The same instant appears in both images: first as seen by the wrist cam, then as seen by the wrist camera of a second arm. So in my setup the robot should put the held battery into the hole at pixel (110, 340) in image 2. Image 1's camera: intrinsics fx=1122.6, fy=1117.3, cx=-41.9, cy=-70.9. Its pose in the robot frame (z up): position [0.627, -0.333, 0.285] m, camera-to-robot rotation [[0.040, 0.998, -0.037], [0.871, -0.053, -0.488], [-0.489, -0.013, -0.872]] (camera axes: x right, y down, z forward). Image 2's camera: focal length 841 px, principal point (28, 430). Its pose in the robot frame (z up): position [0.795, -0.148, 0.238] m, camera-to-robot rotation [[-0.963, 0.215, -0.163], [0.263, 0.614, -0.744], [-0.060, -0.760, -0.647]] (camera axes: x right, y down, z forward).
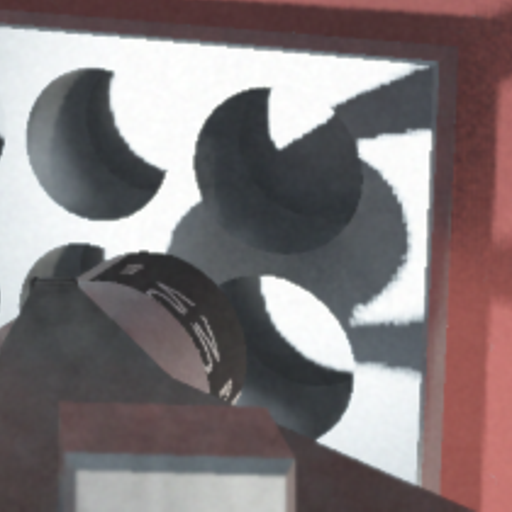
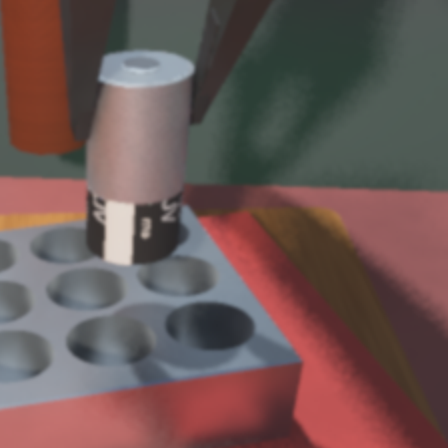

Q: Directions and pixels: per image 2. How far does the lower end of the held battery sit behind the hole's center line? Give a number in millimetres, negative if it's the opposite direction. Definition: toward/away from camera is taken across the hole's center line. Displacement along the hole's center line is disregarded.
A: 14.7
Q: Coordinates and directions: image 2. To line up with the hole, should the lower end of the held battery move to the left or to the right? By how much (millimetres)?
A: Left, 7.2 mm
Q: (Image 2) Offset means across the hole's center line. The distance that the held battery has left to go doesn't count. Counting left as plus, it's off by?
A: -7.2 mm
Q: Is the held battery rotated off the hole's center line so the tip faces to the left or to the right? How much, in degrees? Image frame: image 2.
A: Left, 1°
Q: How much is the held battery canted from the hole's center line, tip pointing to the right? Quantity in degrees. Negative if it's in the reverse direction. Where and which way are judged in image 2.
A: -1
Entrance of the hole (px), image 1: (266, 360)
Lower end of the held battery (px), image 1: (155, 342)
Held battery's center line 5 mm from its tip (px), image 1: (146, 351)
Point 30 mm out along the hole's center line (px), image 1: (224, 415)
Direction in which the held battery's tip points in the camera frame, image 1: [0.47, 0.03, 0.88]
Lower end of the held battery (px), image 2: (132, 242)
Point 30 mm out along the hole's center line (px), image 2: (111, 268)
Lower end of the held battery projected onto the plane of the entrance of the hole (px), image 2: (130, 318)
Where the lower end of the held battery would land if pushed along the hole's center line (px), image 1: (208, 294)
